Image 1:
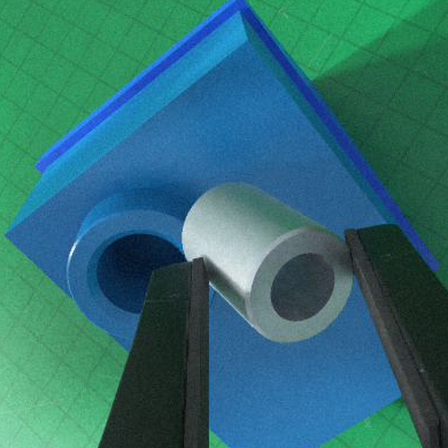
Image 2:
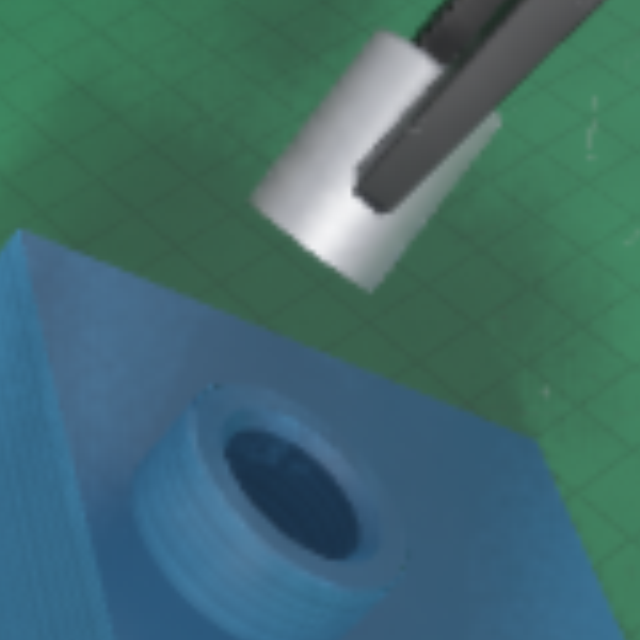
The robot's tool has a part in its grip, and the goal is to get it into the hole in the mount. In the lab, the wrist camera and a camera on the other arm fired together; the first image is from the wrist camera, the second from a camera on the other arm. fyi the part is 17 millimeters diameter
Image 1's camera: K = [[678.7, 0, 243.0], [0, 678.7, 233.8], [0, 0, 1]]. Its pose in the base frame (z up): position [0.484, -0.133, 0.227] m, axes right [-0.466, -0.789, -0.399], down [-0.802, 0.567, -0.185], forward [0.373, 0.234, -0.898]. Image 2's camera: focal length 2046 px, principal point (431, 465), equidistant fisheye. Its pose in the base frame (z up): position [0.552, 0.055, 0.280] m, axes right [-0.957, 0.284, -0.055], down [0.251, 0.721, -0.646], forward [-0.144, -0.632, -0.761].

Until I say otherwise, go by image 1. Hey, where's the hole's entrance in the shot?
(142, 279)
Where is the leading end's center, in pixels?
(230, 232)
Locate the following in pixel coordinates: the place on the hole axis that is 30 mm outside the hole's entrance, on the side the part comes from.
(124, 377)
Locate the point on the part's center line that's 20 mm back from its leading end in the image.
(289, 277)
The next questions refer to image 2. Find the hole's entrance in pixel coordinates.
(303, 483)
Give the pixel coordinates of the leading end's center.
(308, 246)
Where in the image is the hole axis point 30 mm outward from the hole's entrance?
(487, 291)
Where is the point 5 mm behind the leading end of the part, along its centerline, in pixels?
(336, 210)
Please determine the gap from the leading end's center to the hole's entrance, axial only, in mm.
13.3 mm
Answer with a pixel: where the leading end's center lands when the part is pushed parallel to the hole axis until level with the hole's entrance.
(236, 328)
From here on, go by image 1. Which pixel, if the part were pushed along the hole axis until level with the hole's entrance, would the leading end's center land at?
(228, 200)
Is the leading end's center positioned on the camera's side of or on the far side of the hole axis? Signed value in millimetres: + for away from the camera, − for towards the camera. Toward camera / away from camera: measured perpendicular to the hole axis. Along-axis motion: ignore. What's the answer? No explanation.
-17.7
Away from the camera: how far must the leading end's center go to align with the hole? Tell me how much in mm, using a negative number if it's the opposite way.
17.7
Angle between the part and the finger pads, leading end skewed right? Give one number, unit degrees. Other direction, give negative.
-23
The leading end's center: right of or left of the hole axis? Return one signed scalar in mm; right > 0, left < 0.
14.8
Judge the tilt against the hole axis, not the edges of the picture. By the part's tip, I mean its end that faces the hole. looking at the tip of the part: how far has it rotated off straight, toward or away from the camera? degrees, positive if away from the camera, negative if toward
+7°
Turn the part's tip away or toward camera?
toward
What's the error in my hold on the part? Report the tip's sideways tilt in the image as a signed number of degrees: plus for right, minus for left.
-22°
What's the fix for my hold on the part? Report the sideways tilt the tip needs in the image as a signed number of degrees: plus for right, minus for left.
22°
